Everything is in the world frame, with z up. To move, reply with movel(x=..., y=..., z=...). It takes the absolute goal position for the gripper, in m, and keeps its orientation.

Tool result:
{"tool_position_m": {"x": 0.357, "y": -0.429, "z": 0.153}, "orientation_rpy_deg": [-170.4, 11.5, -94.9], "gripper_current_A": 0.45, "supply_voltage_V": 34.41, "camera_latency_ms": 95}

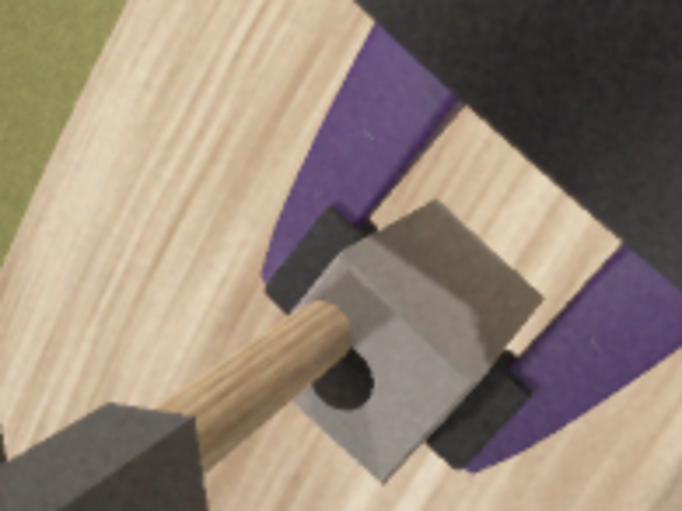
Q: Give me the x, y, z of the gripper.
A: {"x": 0.357, "y": -0.429, "z": 0.153}
